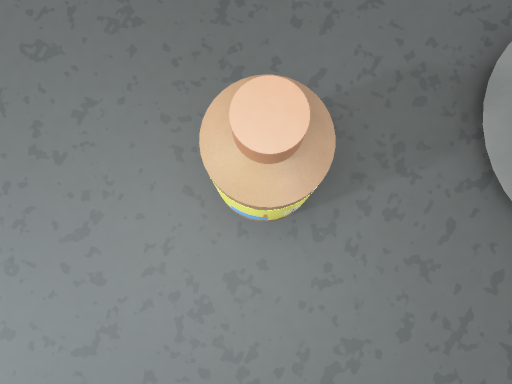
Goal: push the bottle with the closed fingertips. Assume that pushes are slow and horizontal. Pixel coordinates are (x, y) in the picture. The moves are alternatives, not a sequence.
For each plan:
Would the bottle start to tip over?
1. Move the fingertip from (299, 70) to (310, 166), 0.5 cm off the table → No
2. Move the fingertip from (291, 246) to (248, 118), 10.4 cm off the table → Yes
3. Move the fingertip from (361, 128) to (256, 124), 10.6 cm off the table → Yes
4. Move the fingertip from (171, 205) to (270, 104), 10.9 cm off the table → Yes
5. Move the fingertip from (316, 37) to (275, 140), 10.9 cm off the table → Yes
